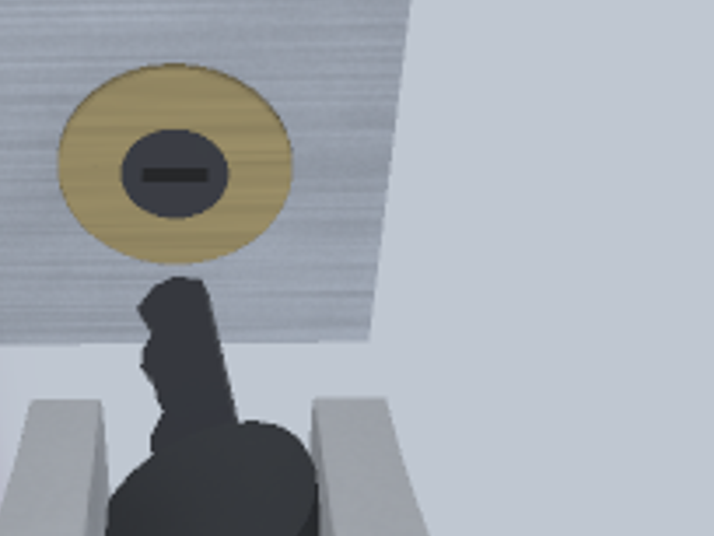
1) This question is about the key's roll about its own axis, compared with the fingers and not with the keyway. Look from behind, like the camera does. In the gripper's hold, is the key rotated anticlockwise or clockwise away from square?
It's rotated anticlockwise by 23 degrees.
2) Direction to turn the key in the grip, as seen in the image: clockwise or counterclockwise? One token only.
clockwise
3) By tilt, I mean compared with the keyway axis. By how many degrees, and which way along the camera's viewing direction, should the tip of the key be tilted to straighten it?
10° toward the camera
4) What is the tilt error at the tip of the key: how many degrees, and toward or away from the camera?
10° away from the camera
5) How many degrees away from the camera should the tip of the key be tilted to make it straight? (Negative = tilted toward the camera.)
-10°
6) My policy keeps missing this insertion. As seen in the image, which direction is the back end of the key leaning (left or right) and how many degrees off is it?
Right, 6 degrees
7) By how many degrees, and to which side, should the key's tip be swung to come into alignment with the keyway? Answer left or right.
6 degrees, right
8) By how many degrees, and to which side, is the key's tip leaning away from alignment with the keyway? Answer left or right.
6 degrees, left
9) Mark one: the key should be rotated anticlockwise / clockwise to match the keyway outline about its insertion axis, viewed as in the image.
clockwise
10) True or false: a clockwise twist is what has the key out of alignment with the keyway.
False
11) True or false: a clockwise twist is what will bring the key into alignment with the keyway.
True
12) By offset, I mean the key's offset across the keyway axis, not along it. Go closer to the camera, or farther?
Farther.
